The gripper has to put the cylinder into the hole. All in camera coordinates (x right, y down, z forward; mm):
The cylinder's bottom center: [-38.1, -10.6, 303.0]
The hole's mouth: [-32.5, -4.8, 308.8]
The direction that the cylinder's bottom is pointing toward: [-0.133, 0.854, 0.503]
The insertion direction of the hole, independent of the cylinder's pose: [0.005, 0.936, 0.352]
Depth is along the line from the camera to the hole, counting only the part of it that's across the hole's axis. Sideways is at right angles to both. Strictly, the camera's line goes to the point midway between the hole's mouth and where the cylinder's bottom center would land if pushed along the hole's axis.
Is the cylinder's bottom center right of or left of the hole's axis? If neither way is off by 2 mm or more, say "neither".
Left
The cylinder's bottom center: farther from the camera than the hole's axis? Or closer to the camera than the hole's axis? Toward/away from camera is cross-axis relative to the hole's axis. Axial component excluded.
Closer
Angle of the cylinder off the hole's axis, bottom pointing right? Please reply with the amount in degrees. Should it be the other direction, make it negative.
-6.6
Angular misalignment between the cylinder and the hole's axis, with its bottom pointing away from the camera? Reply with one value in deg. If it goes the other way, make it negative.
10.7
